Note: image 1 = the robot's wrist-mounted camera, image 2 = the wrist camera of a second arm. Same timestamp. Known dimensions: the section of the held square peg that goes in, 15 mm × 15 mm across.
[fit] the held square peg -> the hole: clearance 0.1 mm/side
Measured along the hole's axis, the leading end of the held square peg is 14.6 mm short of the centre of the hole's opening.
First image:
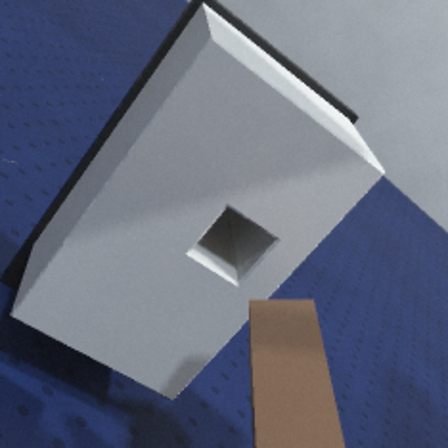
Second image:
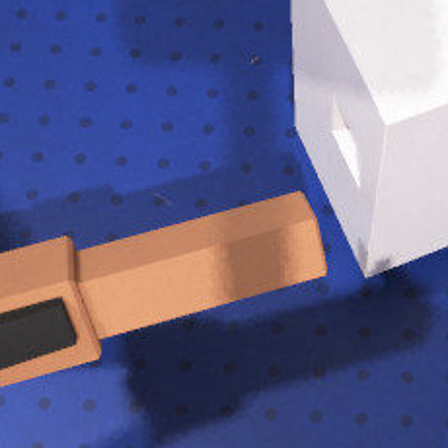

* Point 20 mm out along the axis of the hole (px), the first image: [241, 290]
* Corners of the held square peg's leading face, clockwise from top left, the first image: [252, 301], [309, 300], [307, 348], [251, 348]
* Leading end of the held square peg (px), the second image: [315, 231]
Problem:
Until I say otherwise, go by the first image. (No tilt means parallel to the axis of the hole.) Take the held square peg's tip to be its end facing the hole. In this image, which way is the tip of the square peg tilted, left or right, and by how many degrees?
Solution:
Right, 4 degrees
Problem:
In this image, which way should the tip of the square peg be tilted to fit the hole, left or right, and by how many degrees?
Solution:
Left, 4 degrees
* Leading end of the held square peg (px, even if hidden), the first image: [280, 325]
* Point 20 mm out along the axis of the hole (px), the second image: [267, 172]
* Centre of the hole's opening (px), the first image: [233, 247]
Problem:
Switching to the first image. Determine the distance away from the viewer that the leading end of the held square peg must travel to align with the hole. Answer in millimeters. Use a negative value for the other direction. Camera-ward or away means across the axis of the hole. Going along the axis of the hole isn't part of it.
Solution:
-15.3
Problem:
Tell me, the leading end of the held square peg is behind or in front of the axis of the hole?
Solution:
Behind
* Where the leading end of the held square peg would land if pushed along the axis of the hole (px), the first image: [272, 292]
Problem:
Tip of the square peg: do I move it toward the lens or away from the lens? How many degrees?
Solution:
Toward the lens, 4°
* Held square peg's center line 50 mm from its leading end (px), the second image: [103, 290]
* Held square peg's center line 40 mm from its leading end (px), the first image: [293, 438]
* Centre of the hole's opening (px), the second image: [346, 142]
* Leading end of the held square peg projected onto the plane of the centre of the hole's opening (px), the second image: [373, 209]
